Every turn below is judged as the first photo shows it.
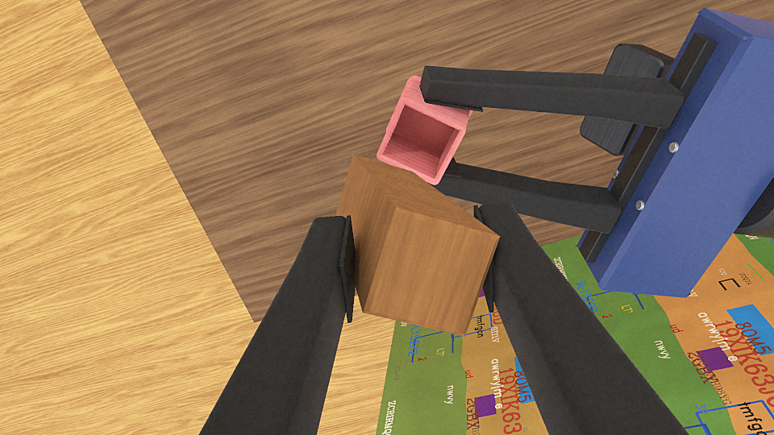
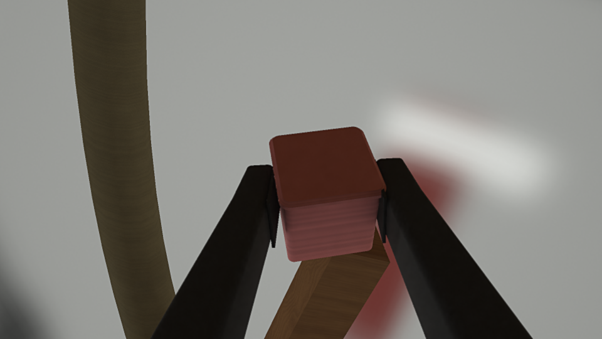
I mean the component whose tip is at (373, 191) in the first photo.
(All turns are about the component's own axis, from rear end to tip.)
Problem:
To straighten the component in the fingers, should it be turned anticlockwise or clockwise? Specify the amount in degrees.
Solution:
22 degrees anticlockwise
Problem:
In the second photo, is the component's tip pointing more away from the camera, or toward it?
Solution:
toward
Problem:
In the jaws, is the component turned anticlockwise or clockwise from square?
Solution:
clockwise
